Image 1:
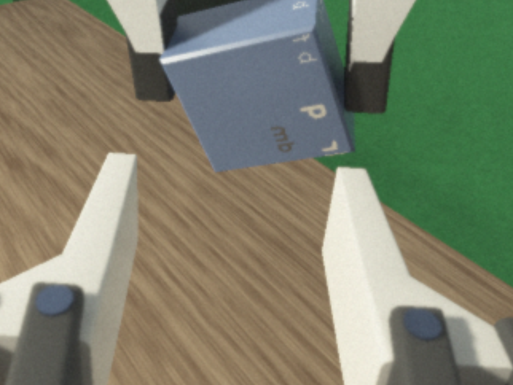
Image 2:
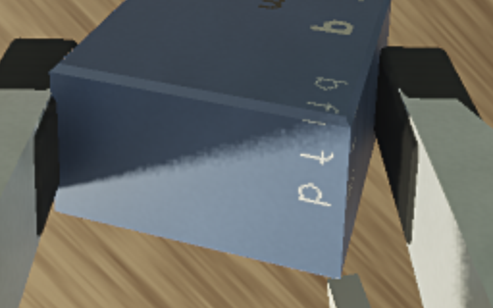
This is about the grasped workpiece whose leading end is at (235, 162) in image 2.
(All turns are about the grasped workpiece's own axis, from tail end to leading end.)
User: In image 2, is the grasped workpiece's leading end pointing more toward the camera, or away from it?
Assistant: Away
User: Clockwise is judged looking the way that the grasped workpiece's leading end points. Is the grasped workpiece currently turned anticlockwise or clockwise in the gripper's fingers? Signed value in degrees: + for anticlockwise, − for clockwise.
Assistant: -17
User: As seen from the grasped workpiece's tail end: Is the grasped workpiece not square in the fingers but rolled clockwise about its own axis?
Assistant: Yes
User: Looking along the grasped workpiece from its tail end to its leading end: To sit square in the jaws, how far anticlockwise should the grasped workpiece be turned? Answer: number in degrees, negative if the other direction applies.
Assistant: 17
